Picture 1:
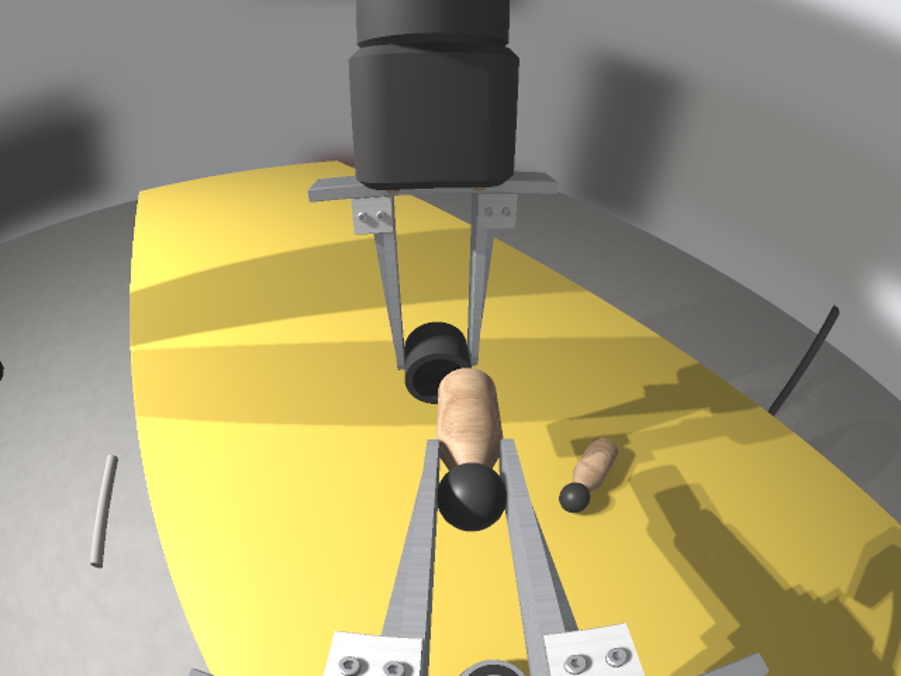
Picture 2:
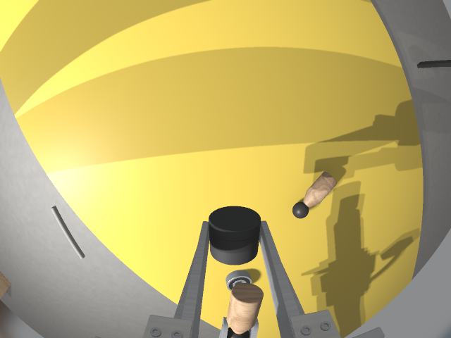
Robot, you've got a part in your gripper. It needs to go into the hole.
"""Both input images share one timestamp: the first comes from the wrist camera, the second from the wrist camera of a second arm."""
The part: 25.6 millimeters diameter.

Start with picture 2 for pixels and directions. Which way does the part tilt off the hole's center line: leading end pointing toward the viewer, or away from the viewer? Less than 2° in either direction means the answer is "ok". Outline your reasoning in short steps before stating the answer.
Leading end at [247, 292]
50 mm back along its center line: [238, 329]
If it were straight, that would be at [244, 322]
The difference has a component of 7.1 px toward the viewer
At about 0.85 px/mm, that's 7.1 / 0.85 = 8.4 mm
Its tail end leans asin(8.4 / 50) = 10° that way, so its leading end points away from the viewer
So: away

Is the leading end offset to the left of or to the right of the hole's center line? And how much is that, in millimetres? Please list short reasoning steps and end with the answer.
Leading end at [247, 292], hole at [234, 249]
Gap along the axis ≈ 30.2 mm
Pushed straight in, it lands at [250, 265]
Its miss has a component of 17.2 px to the right
Scale that way ≈ 1.37 px/mm
Offset = 17.2 / 1.37 = 12.6 mm
So: right, 12.6 mm

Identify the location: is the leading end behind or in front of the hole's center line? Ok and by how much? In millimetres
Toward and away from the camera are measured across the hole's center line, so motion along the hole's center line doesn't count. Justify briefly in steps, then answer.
Picture 2: leading end at [247, 292], hole at [234, 249]
Picture 1: leading end at [467, 391], hole at [439, 380]
Let g be the gap along the axis, d the offset away from picture 2's camera, and s the offset to the right in picture 2
s ≈ 12.5 mm
In picture 2 it looks 35.3 mm out along the axis: 0.78 g - 0.62 d + 0.03 s = 35.3
In picture 1 it looks 6.5 mm out along the axis: 0.67 g + 0.74 d - 0.03 s = 6.5
Solving: g = 30.3 mm, d = -18.2 mm
So: in front, 18.2 mm

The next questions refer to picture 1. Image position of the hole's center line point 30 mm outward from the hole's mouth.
[443, 422]

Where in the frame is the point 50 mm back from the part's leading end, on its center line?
[470, 474]

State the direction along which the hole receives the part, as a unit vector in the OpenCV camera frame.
[-0.10, -0.59, 0.80]

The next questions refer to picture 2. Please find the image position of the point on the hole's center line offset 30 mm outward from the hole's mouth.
[233, 275]

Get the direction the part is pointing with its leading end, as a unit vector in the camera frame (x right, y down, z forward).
[0.10, -0.99, -0.11]

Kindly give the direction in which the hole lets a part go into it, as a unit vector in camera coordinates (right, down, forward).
[0.00, -0.96, -0.27]

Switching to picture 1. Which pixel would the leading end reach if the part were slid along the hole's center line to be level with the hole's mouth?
[459, 350]

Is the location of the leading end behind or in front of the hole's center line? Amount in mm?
in front, 18.1 mm

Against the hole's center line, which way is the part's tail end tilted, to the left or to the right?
left
